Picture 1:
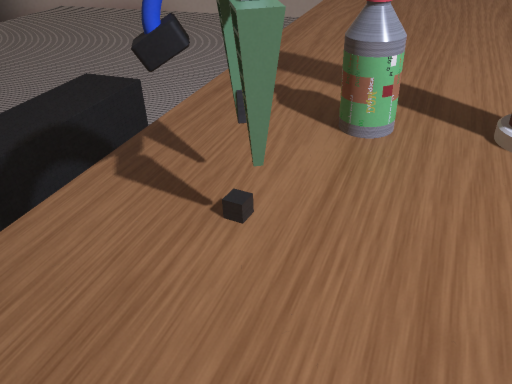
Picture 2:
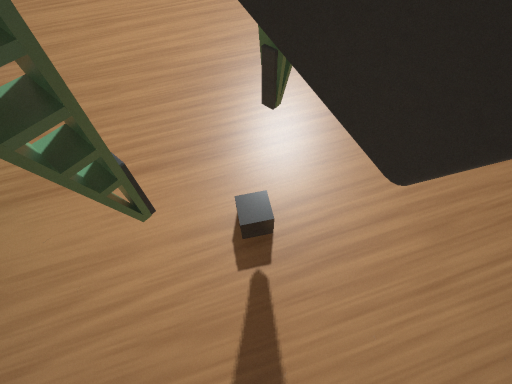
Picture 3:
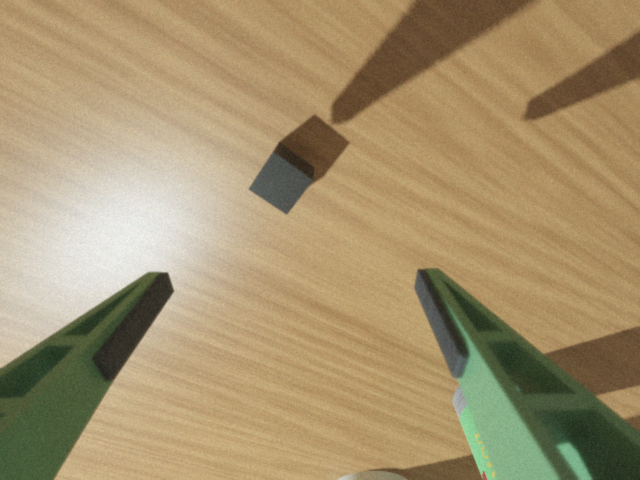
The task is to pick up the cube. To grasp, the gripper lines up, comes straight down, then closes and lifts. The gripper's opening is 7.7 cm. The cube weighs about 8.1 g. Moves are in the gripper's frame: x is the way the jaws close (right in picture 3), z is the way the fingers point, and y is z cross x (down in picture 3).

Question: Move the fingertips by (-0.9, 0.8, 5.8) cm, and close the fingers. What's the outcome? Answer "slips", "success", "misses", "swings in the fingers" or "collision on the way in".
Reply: misses
